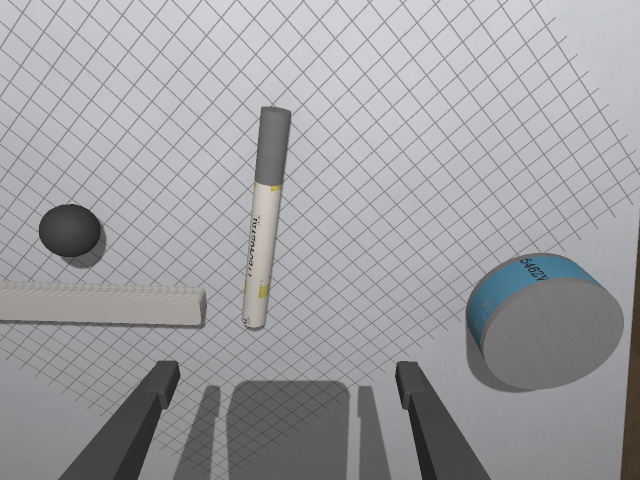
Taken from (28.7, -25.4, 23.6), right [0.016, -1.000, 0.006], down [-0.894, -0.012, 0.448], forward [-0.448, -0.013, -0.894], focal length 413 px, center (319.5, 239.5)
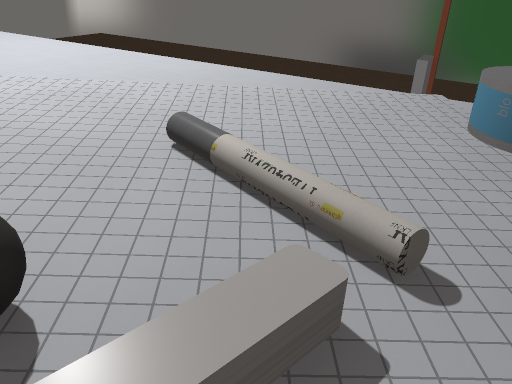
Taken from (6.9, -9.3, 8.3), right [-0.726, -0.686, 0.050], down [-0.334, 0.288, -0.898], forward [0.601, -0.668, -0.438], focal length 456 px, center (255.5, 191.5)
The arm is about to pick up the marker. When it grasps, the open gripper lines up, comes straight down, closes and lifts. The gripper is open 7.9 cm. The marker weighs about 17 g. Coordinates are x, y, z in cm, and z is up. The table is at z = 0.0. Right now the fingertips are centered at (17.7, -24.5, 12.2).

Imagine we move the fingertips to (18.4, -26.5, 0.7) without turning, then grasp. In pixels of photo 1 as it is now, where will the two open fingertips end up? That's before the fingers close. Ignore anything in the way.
(266, 223) and (397, 224)

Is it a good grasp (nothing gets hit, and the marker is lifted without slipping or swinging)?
No.

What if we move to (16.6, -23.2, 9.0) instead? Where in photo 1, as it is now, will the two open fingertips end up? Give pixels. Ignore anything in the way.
(174, 335) and (351, 335)

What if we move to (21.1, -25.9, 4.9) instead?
(244, 207) and (406, 208)

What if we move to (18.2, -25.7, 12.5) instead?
(208, 364) and (431, 364)

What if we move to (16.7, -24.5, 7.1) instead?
(213, 308) and (376, 309)

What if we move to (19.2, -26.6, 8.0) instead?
(251, 273) and (430, 274)

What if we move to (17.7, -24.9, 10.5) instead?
(201, 339) and (397, 340)
